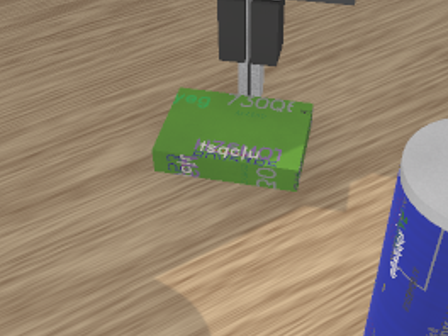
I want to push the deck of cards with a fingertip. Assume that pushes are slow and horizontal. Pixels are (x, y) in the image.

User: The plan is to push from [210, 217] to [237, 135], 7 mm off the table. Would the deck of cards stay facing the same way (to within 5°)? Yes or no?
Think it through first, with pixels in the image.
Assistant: In the image, it goes mostly up.
The center of mass is at [235, 136].
The push's line passes through the center of mass.
Pushing up, through the center of mass, slides it with almost no turn.
Answer: Yes
